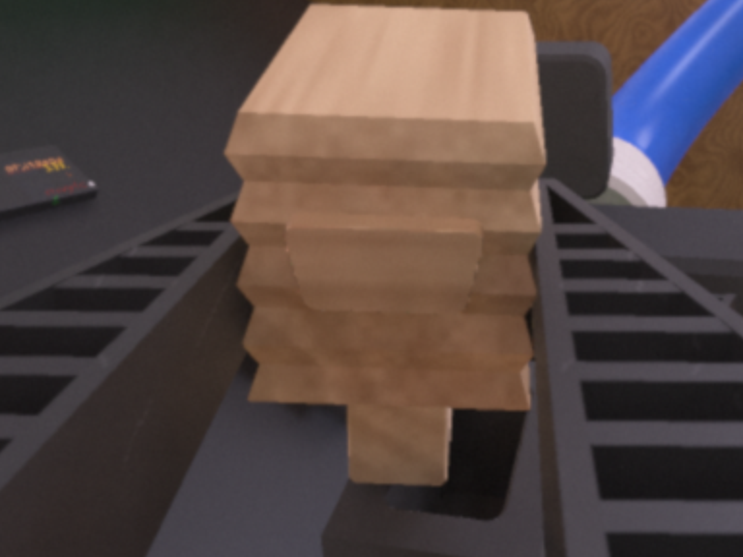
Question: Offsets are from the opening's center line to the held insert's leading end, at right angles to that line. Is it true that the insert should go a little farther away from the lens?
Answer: No
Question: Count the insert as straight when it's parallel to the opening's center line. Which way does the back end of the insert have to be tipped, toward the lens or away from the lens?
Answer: Away from the lens
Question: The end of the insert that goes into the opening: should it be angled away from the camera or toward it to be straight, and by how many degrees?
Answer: Toward the camera, 9.7°
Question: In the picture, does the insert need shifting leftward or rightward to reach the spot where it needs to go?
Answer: It needs shifting rightward.
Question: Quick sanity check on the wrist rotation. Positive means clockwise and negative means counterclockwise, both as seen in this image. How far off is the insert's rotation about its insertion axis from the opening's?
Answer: -11.4°
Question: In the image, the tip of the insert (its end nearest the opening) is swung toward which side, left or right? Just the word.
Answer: left
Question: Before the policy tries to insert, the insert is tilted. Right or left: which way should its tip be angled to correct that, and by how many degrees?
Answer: Right, 3.9 degrees
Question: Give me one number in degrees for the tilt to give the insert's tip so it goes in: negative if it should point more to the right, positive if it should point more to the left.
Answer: -3.9°
